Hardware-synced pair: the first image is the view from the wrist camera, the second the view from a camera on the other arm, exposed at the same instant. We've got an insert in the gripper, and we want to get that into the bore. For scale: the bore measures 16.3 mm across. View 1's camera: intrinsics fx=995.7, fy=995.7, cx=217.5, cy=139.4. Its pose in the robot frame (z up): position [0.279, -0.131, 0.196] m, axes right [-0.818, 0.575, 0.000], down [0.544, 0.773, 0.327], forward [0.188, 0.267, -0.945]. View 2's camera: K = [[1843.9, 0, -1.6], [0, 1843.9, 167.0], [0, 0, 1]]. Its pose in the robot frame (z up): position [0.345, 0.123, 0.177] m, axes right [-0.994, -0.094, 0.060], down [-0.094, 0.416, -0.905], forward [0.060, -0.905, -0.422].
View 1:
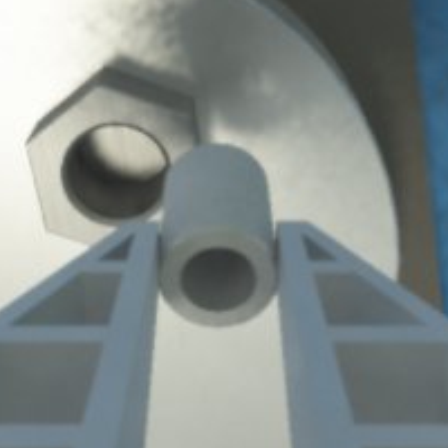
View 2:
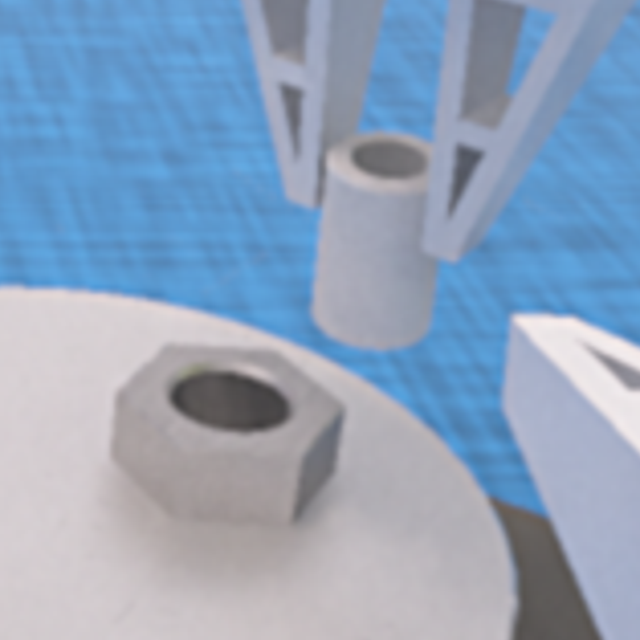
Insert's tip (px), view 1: [216, 189]
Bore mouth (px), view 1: [116, 175]
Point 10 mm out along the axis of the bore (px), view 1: [110, 199]
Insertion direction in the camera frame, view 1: [0.00, -0.33, 0.95]
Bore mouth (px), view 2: [231, 396]
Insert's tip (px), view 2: [371, 315]
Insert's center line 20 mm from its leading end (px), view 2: [387, 181]
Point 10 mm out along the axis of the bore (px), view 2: [239, 331]
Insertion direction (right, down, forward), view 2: [-0.06, 0.90, 0.42]
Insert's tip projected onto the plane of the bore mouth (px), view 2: [352, 430]
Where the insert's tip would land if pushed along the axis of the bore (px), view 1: [216, 148]

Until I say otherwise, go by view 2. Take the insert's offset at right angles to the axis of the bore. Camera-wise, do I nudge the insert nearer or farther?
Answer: farther

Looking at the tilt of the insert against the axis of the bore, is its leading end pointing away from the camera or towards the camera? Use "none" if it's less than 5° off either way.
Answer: Away

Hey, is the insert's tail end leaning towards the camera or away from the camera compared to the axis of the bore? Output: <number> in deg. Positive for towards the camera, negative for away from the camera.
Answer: +6

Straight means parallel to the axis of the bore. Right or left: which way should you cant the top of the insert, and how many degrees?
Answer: Right, 2 degrees

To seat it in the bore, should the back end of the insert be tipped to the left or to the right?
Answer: right

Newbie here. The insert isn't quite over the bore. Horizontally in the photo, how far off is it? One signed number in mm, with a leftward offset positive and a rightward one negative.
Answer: -16 mm

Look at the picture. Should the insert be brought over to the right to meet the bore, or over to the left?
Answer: left
